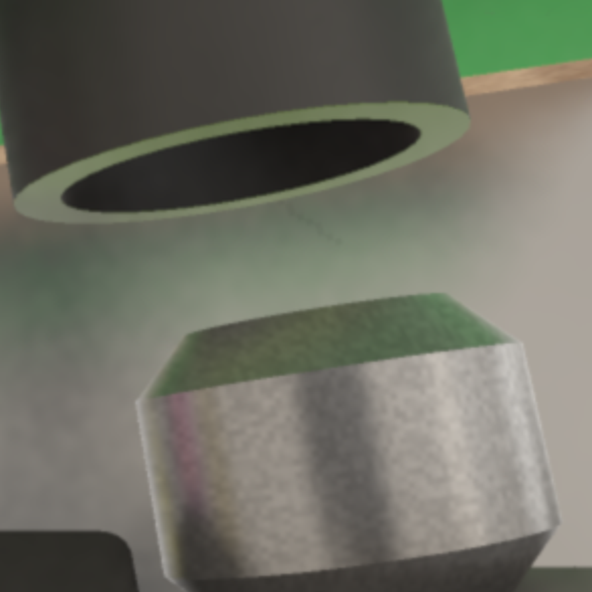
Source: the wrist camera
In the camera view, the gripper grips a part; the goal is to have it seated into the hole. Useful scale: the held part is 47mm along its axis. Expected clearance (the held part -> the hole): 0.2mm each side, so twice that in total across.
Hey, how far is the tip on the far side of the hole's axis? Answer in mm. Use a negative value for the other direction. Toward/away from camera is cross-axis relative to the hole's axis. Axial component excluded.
-4

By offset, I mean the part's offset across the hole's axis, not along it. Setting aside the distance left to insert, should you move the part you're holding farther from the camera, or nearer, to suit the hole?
Farther

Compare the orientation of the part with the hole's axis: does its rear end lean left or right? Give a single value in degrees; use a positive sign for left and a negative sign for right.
1

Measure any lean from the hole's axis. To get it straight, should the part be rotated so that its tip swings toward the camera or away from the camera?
Away from the camera

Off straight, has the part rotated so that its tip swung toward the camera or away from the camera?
Toward the camera
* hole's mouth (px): (238, 169)
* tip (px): (313, 316)
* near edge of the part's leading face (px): (313, 308)
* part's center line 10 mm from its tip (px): (353, 522)
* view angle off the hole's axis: 79 degrees
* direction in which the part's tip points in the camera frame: [-0.14, -0.96, 0.24]

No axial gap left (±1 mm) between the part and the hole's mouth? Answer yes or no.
no
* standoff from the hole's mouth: 9 mm
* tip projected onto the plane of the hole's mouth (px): (278, 148)
